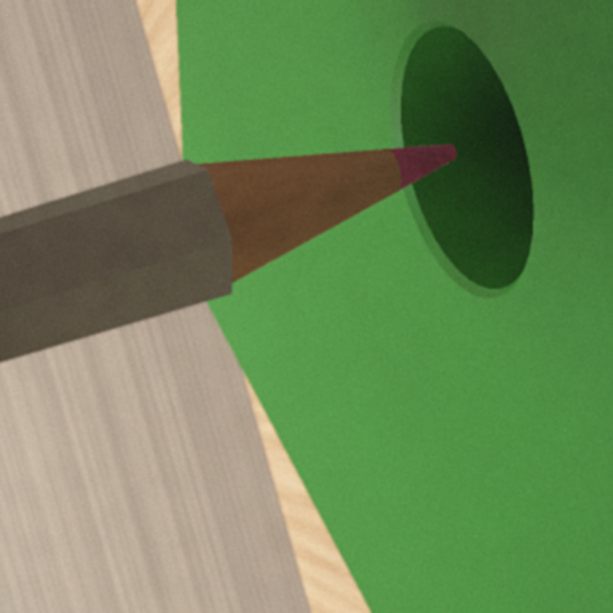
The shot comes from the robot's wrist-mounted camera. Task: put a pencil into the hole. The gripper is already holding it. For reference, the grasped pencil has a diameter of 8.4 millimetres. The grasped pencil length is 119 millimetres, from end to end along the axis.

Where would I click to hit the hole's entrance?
(455,163)
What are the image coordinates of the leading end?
(452,151)
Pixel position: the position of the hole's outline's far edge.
(403,178)
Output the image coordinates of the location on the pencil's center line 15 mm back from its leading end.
(188,232)
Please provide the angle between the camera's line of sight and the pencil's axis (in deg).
67
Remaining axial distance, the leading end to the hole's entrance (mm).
1 mm
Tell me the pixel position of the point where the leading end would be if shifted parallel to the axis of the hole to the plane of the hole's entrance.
(472,145)
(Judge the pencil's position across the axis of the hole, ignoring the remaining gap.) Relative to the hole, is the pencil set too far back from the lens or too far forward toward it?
Too far forward toward the lens, 3 mm.
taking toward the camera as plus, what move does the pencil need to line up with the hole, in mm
-3 mm
